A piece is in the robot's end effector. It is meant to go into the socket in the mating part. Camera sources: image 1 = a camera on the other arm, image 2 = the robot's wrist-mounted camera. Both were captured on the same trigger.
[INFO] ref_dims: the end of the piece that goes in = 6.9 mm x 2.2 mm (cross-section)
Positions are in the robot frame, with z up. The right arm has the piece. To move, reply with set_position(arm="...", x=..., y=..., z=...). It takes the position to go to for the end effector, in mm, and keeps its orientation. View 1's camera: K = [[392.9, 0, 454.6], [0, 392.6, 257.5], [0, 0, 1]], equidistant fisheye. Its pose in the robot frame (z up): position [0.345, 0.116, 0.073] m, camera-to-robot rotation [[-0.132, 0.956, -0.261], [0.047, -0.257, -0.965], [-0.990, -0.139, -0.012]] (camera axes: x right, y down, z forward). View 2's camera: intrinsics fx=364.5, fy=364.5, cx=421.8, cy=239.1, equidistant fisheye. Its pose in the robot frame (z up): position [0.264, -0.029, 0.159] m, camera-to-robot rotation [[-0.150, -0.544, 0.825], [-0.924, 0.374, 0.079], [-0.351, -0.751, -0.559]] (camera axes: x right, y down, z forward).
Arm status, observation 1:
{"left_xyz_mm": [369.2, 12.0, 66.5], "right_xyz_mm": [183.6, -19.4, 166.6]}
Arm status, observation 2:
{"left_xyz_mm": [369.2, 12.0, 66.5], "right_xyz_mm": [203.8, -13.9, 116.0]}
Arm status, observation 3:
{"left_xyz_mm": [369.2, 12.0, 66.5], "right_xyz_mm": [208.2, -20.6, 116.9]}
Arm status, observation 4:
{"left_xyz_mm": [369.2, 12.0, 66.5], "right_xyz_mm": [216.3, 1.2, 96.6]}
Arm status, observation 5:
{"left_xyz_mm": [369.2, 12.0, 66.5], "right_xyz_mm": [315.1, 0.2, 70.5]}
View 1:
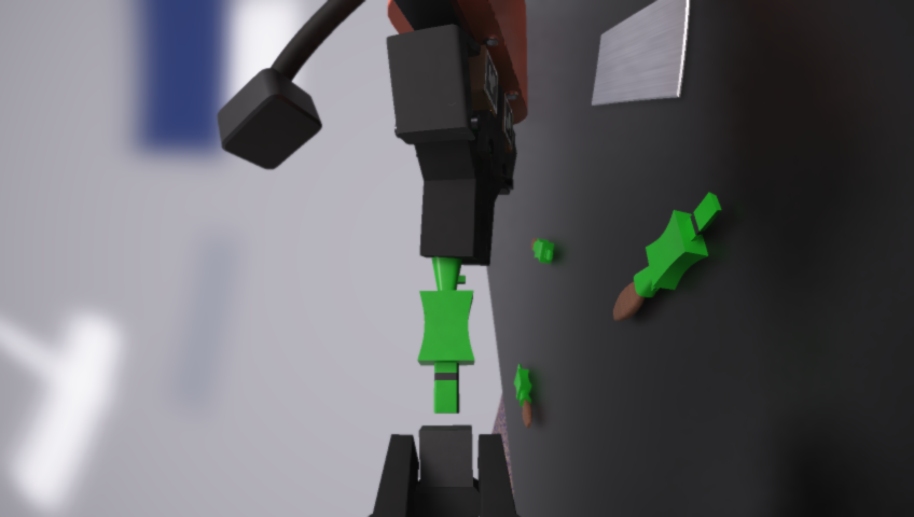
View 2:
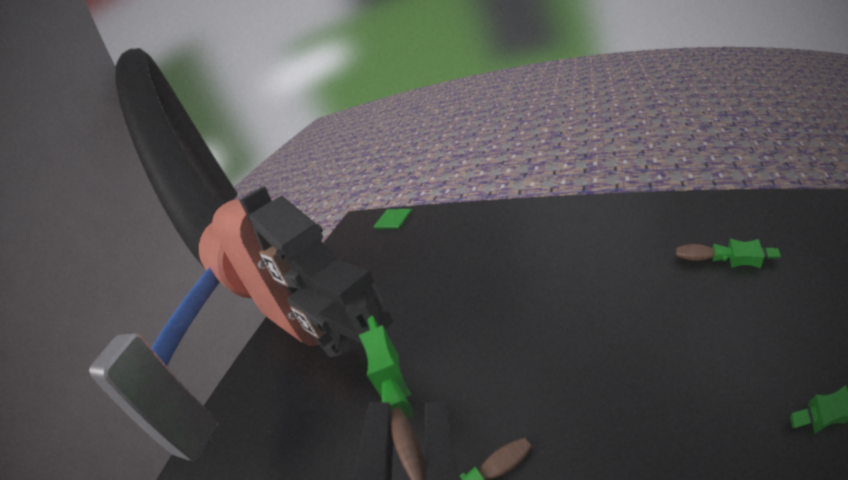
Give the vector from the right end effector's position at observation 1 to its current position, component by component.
[131.5, 19.6, -96.1]
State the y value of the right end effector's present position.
0.2 mm
